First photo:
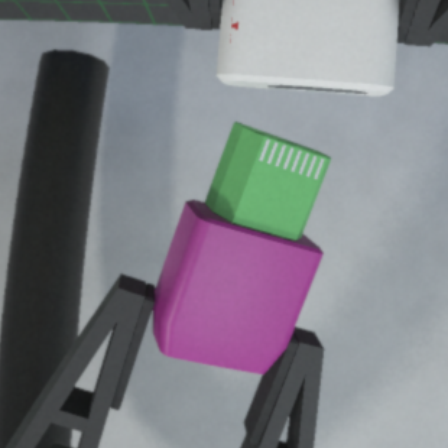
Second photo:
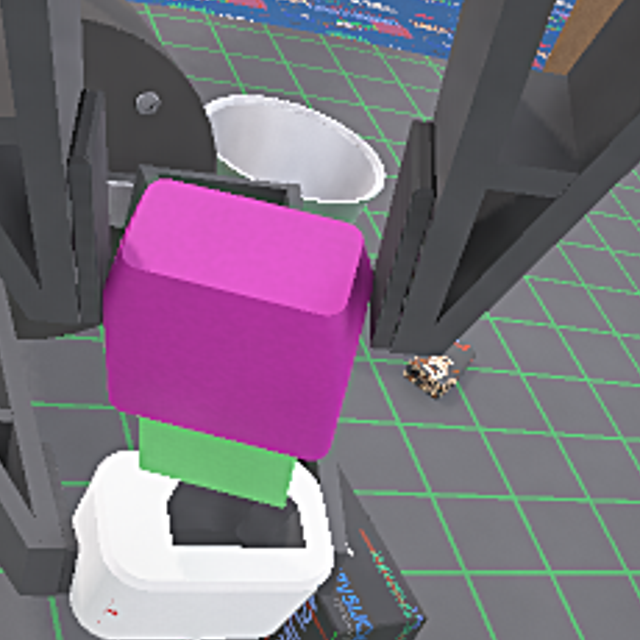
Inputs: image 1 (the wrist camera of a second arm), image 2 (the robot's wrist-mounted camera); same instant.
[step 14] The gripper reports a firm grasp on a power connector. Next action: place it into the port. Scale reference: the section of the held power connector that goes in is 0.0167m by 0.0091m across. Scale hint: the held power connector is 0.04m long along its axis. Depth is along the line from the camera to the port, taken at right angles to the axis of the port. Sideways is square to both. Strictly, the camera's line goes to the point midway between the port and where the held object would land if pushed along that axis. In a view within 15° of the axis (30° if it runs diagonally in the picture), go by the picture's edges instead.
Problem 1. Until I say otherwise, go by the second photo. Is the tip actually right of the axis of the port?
no
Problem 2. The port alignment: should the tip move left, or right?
right
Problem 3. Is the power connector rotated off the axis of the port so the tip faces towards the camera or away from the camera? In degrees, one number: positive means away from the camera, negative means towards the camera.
12
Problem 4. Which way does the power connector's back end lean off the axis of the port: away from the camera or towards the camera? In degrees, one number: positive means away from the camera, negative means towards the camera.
-12
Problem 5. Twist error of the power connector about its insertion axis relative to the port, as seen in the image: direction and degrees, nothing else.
clockwise 23°
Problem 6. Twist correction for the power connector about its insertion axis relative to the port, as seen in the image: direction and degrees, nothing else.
counterclockwise 23°
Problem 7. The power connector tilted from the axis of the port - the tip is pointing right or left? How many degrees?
12° right
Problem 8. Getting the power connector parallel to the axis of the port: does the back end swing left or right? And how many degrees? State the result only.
12° right
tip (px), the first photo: x=287, y=141
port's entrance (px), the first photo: x=317, y=89
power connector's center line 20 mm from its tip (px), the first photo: x=245, y=252
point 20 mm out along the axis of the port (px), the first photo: x=309, y=206
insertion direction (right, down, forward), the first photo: [0.07, -1.00, 0.00]
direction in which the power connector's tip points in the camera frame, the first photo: [0.36, -0.93, -0.01]
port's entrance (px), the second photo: x=235, y=511
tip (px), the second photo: x=222, y=455
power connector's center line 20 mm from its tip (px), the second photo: x=231, y=363
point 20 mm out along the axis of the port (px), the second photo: x=298, y=426
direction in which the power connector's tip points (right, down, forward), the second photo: [-0.07, 0.41, 0.91]
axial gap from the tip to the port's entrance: 9.1 mm
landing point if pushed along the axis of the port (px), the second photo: x=197, y=492
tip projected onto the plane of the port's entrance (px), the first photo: x=291, y=86
